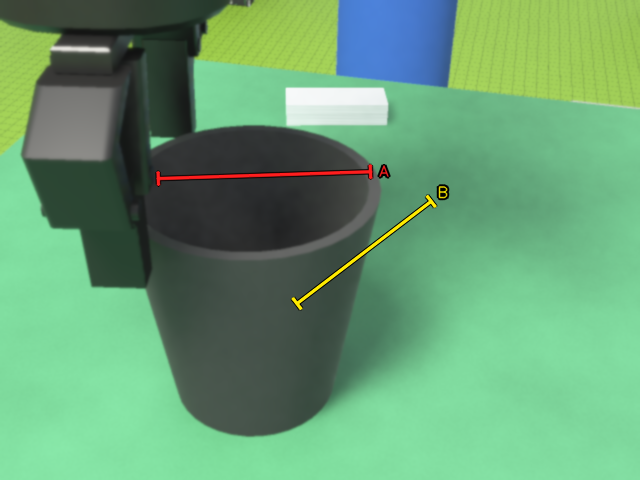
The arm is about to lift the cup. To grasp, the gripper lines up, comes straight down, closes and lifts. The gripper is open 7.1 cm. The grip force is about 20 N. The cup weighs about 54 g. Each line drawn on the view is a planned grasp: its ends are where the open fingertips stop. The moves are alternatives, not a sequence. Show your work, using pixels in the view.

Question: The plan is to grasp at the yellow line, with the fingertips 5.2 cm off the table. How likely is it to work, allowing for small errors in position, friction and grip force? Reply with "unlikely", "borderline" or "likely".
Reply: Open fingertips: (296, 303) and (431, 201)
Way in: a finger hits the cup at (317, 242).
Answer: unlikely

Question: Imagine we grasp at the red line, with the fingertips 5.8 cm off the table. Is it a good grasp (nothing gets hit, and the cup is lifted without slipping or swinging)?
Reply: Open fingertips: (158, 178) and (370, 171)
Way in: clear.
The fingers overlap it by 1.8 cm from their tips.
They only catch its edge, so the first finger pushes it aside.
Answer: No.
